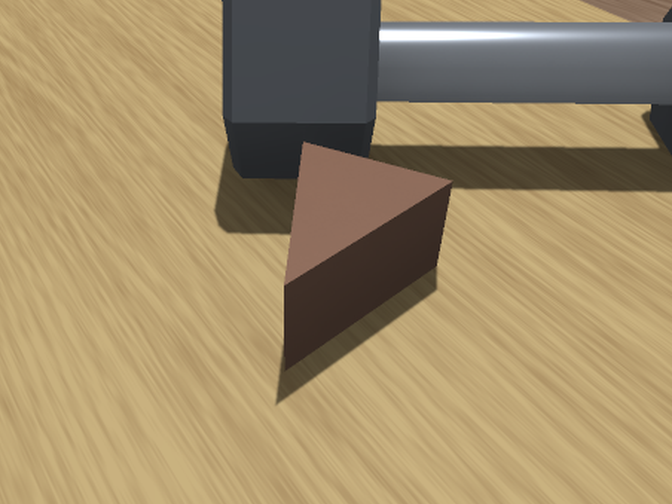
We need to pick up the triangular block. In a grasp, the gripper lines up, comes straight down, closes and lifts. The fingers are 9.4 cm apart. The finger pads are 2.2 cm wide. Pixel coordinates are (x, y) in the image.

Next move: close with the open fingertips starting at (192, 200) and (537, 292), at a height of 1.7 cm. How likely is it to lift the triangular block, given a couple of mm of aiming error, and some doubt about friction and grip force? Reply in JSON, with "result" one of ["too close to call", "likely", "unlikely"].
{"result": "likely"}
